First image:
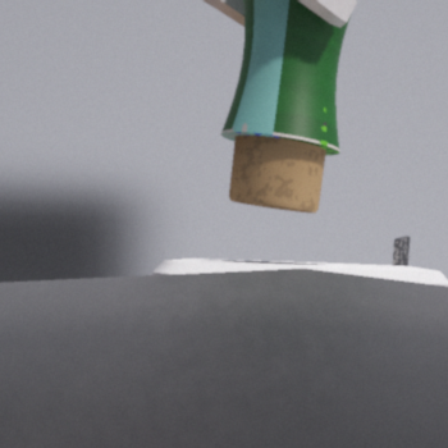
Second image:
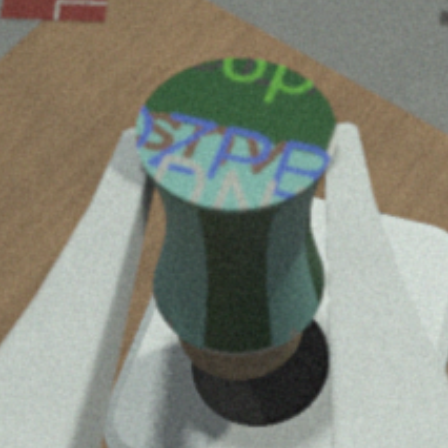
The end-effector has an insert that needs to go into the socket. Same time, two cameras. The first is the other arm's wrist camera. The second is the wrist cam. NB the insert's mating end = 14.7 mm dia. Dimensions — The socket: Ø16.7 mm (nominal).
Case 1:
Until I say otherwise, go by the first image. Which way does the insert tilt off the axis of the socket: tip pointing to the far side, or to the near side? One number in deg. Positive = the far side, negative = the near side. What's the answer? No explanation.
1

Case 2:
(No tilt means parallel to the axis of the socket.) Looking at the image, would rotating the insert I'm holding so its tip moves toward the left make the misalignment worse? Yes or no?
Yes

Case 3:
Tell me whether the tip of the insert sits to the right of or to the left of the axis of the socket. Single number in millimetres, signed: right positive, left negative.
-0.4

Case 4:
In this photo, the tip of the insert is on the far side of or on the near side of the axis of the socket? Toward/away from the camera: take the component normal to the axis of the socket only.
Far side

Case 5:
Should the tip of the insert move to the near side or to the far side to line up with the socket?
Near side
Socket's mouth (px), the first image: (274, 262)
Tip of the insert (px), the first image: (273, 206)
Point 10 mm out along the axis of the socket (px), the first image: (276, 199)
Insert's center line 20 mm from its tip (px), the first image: (288, 78)
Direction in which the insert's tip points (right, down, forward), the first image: [-0.14, 0.98, 0.17]
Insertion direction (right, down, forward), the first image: [-0.04, 0.99, 0.16]
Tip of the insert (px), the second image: (240, 326)
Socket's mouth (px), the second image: (261, 360)
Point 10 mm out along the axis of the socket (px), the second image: (258, 323)
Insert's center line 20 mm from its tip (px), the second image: (239, 225)
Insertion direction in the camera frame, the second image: [-0.05, 0.62, 0.79]
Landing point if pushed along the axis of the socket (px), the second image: (244, 359)
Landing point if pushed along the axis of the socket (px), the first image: (272, 262)

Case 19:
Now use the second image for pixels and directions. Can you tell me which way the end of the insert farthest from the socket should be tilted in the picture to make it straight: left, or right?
Left

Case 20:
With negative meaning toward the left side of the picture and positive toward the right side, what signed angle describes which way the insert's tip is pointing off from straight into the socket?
-3°
